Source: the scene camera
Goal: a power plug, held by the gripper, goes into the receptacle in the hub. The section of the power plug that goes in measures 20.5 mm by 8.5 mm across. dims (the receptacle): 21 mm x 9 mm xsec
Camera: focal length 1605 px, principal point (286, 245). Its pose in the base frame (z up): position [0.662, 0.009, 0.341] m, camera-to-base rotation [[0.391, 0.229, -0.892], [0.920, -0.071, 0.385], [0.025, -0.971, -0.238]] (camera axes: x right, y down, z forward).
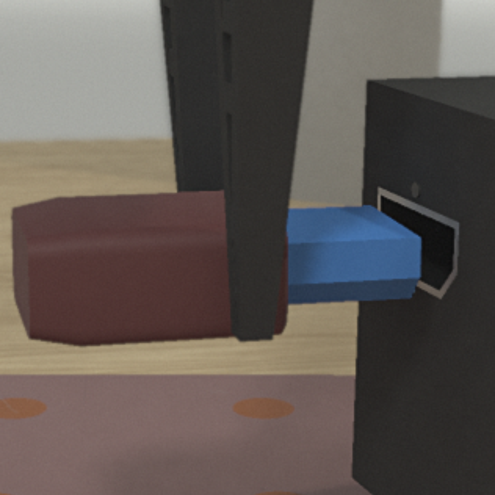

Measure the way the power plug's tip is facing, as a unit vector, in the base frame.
[0.15, 0.99, 0.01]
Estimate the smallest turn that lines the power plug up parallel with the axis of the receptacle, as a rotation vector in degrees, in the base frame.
[-1, 0, 9]
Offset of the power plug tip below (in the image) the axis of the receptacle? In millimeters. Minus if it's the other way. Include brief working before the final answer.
Tip at (395, 252), receptacle at (415, 244)
Gap along the axis ≈ 3.9 mm
Pushed straight in, it lands at (422, 250)
Its miss has a component of 6.8 px down in the image
Scale that way ≈ 7.62 px/mm
Offset = 6.8 / 7.62 = 0.9 mm
So: 0.9
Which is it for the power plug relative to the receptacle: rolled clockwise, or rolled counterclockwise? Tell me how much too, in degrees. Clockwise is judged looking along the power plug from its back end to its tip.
1° counterclockwise
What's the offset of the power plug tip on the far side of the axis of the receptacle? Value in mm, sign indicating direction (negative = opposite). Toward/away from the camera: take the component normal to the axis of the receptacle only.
-1.8
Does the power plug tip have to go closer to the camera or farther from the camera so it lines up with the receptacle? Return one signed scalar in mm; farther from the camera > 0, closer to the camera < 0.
1.8
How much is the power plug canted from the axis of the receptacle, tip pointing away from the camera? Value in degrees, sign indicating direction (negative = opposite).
-8
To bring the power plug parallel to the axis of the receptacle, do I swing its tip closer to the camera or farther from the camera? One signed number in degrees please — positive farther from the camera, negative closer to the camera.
8
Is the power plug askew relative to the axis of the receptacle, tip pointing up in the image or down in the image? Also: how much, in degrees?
2° down
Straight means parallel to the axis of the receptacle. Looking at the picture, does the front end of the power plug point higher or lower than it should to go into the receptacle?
lower
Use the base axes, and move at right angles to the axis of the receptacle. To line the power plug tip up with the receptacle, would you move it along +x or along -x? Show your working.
Move down in the image ≈ -0.9 mm, along [0.27, 0.00, -0.96]
Move farther from the camera ≈ 1.8 mm, along [-0.96, 0.00, -0.27]
x: -0.9 × 0.27 + 1.8 × -0.96 = -2.0 mm
So: -x
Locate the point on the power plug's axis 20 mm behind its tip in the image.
(245, 260)
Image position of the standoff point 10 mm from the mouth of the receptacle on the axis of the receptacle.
(346, 249)
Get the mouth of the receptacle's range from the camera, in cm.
21.2 cm
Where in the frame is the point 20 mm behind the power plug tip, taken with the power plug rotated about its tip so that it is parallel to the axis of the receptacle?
(252, 264)
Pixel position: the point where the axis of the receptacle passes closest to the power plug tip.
(388, 246)
